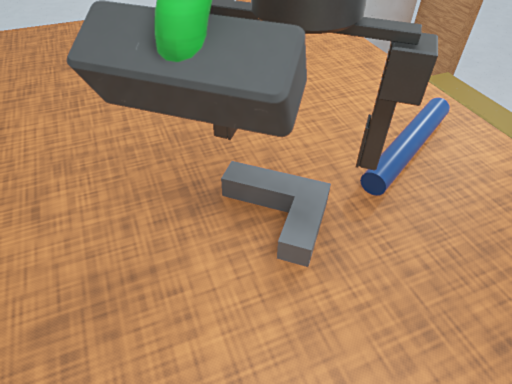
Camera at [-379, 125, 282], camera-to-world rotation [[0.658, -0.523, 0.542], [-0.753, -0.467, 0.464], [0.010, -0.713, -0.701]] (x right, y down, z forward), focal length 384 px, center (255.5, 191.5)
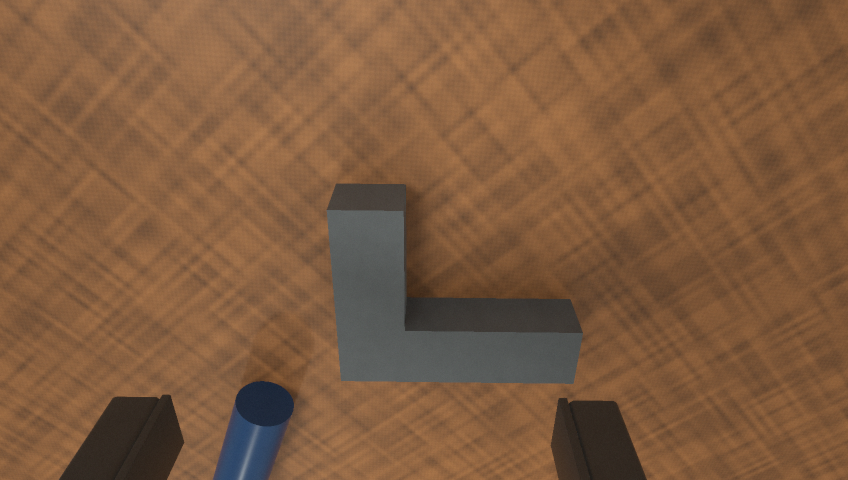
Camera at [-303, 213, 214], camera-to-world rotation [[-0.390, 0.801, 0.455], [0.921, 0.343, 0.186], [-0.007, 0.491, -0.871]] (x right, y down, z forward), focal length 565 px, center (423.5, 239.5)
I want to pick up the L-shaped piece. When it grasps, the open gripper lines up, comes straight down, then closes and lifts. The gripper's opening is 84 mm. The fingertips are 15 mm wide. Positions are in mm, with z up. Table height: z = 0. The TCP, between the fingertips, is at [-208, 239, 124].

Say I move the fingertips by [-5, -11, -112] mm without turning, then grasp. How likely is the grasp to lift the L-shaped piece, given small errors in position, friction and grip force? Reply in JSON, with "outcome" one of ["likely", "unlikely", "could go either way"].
{"outcome": "could go either way"}

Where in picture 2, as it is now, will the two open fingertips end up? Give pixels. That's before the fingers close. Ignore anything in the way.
[264, 180] and [480, 182]

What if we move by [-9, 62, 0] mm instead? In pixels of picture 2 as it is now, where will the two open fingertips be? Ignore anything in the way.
[446, 466] and [802, 469]

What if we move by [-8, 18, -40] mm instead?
[301, 312] and [596, 314]

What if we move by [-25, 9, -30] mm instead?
[279, 271] and [612, 274]

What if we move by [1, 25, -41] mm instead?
[315, 339] and [599, 342]
